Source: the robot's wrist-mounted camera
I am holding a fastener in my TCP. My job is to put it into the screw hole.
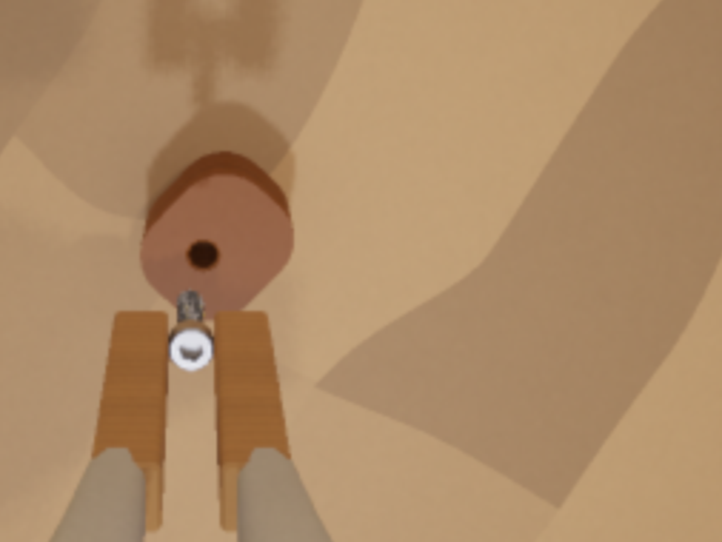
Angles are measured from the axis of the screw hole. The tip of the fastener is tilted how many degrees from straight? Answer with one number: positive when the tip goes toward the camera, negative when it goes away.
-2°

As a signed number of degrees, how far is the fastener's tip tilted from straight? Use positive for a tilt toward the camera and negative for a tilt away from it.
-2°

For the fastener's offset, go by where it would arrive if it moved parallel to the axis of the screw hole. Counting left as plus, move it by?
-2 mm
